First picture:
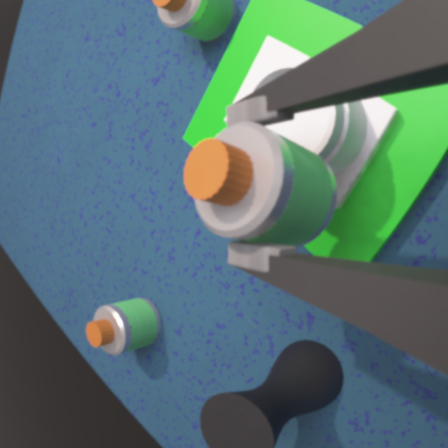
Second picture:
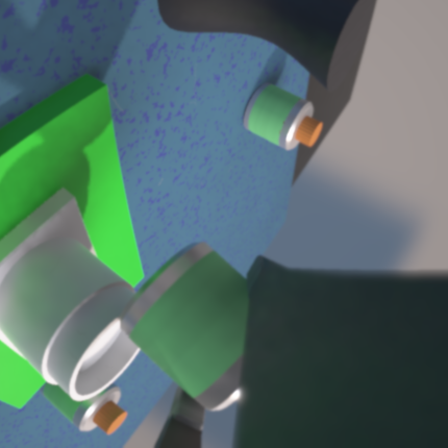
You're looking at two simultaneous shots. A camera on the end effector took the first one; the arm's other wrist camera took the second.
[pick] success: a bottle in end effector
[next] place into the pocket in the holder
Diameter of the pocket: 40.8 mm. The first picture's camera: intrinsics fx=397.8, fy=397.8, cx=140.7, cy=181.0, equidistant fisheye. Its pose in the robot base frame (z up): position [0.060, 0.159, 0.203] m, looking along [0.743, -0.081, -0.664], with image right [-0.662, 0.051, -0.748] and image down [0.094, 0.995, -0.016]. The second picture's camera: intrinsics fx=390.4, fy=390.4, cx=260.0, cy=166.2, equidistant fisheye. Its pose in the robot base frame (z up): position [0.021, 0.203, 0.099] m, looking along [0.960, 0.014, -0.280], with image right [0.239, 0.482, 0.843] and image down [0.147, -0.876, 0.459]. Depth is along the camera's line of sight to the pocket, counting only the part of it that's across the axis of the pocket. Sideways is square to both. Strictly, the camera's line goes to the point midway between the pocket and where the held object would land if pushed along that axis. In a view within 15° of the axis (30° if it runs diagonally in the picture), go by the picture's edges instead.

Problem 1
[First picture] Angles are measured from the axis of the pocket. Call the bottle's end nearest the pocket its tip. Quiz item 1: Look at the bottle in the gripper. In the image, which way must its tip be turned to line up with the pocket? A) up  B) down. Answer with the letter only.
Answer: A

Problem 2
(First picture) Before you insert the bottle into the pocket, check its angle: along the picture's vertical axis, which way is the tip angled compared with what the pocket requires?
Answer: Down

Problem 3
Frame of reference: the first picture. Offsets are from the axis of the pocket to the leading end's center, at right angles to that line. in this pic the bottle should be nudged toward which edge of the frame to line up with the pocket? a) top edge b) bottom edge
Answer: a

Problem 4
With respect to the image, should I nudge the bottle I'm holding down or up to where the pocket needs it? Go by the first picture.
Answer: up

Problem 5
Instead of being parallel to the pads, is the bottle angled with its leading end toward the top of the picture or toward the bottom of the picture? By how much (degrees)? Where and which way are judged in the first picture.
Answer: 11.3 degrees down

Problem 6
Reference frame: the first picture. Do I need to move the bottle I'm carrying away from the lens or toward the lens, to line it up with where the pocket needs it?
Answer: I need to move it away from the lens.

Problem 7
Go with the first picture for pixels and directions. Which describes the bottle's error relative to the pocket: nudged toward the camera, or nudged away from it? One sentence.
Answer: It's nudged toward the camera.

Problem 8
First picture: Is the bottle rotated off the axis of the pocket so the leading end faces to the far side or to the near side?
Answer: Near side

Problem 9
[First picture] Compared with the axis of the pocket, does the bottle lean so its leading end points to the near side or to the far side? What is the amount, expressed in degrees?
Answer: 9.0 degrees to the near side
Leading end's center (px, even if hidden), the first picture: x=296, y=199
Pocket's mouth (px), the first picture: x=285, y=114
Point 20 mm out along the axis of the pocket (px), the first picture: x=261, y=106
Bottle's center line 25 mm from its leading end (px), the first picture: x=258, y=186
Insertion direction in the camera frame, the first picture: [0.75, 0.02, 0.66]
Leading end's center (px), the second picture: x=159, y=282
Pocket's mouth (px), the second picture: x=114, y=354
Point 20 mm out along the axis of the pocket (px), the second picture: x=157, y=388
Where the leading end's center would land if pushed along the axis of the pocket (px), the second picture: x=149, y=275
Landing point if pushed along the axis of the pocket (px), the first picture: x=300, y=198
